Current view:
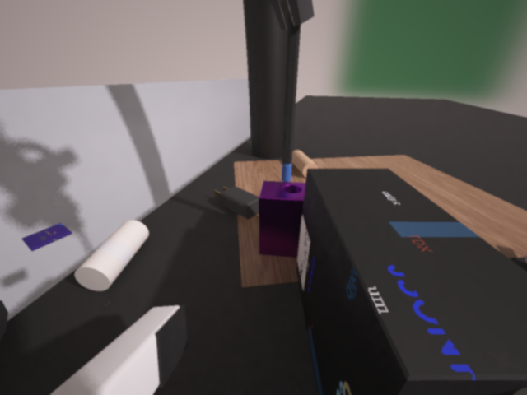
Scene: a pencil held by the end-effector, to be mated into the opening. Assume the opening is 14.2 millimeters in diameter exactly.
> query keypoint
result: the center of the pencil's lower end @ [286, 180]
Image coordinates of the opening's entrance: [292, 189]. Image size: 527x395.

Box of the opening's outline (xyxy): [283, 184, 301, 193]
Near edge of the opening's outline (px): [292, 193]
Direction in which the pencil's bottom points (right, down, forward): [0.00, 0.87, 0.49]
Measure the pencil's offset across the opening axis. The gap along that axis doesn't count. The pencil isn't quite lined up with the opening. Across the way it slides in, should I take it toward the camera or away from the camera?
toward
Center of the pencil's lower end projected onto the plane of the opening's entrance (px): [285, 183]
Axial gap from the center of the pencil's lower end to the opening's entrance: 2.4 mm
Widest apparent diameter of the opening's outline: 19 px
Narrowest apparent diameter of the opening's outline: 8 px
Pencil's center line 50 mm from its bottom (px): [289, 114]
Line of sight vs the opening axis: 64 deg
